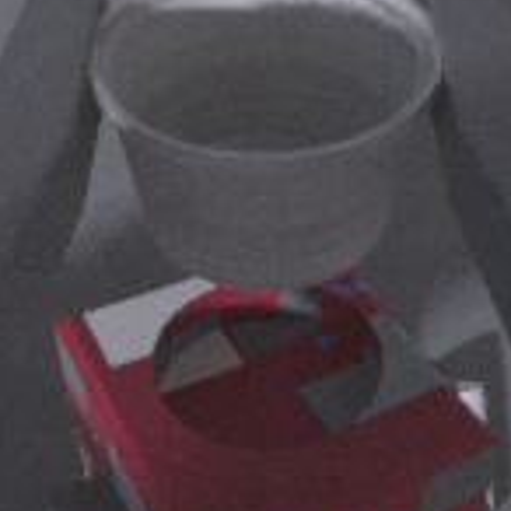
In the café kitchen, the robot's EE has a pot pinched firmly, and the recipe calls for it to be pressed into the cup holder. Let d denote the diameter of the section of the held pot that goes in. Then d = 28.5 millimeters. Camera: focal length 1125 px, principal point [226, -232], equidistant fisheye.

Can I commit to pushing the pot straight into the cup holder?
Yes. It's lined up and straight, so guide it straight in.
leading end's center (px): [266, 206]
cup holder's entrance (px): [267, 359]
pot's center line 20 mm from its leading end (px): [265, 73]
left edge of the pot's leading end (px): [147, 206]
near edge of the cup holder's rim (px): [268, 450]
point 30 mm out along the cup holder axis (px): [266, 201]
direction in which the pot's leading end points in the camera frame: [0.03, 0.94, 0.35]
